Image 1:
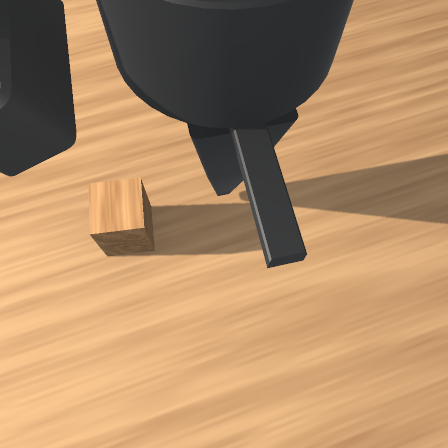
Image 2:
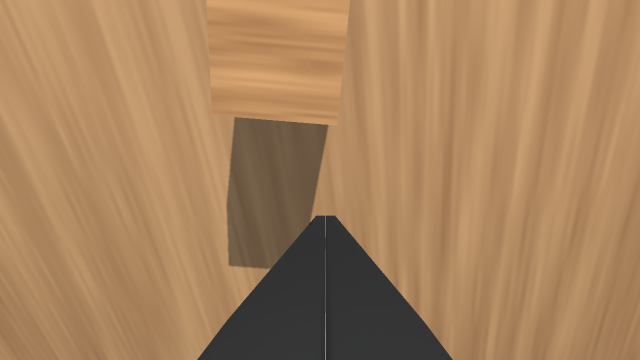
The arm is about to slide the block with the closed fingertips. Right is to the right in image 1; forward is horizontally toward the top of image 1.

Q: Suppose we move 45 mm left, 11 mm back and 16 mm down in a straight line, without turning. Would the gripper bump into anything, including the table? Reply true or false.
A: true
